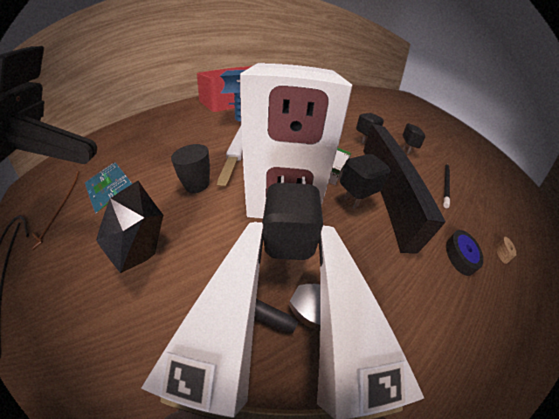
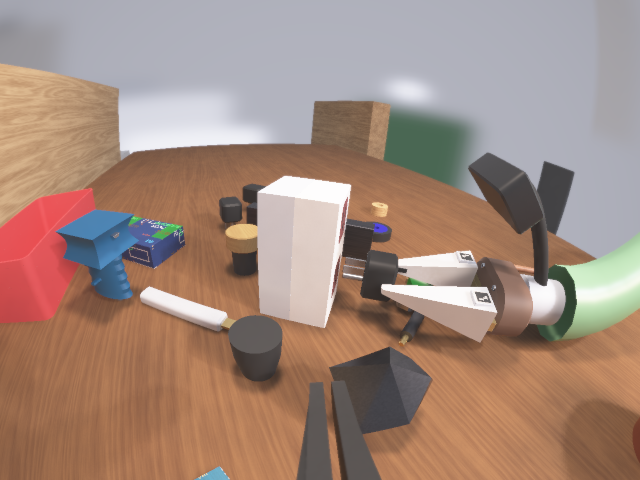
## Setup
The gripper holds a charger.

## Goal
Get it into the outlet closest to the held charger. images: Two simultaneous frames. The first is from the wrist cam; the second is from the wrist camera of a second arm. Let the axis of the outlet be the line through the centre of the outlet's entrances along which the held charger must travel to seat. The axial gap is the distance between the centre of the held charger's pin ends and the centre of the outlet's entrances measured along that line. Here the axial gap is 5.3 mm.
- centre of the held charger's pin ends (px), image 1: [292, 186]
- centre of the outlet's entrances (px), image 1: [288, 188]
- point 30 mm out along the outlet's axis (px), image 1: [287, 222]
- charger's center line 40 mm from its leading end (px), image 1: [291, 237]
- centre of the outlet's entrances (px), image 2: [336, 275]
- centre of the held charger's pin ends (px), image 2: [343, 269]
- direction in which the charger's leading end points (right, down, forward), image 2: [-0.97, -0.17, 0.17]
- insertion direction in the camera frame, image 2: [-0.97, -0.17, 0.17]
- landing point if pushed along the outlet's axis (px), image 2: [337, 268]
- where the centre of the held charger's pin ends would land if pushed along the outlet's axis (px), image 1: [292, 181]
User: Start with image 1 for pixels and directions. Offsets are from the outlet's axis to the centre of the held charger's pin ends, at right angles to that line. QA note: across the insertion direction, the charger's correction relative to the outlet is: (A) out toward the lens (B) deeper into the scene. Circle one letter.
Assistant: B
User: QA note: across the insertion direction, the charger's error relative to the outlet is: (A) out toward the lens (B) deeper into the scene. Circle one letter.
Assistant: A
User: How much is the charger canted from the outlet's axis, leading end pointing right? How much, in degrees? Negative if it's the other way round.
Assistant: 0.0
